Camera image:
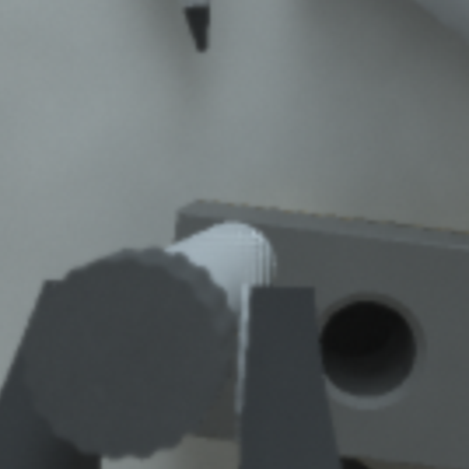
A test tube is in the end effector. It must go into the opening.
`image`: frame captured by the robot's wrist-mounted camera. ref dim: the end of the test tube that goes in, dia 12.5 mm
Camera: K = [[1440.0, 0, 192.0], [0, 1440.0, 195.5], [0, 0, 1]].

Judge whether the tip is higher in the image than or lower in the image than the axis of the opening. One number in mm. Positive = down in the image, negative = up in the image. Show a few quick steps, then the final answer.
Tip at [232, 265], opening at [367, 350]
Gap along the axis ≈ 5.9 mm
Pushed straight in, it lands at [234, 262]
Its miss has a component of 87.7 px up in the image
Scale that way ≈ 6.73 px/mm
Offset = 87.7 / 6.73 = 13.0 mm
Answer: -13.0
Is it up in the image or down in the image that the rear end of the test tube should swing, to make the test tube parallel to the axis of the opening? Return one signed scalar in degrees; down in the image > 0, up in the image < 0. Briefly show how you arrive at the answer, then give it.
Tip at [232, 265]
50 mm back along its center line: [194, 297]
If it were straight, that would be at [215, 299]
The difference has a component of 1.8 px up in the image
At about 9.08 px/mm, that's 1.8 / 9.08 = 0.2 mm
Its rear end leans asin(0.2 / 50) = 0° that way
Answer: 0
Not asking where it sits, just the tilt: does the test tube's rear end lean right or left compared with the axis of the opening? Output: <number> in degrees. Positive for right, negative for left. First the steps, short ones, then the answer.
Tip at [232, 265]
50 mm back along its center line: [194, 297]
If it were straight, that would be at [215, 299]
The difference has a component of 21.2 px left
At about 9.08 px/mm, that's 21.2 / 9.08 = 2.3 mm
Its rear end leans asin(2.3 / 50) = 3° that way, so its tip points right
Answer: -3
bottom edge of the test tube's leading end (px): [232, 303]
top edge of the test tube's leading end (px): [233, 226]
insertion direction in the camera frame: [0.07, -0.03, 1.00]
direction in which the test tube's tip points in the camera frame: [0.11, -0.02, 0.99]
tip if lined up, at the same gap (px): [369, 356]
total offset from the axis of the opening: 23.6 mm
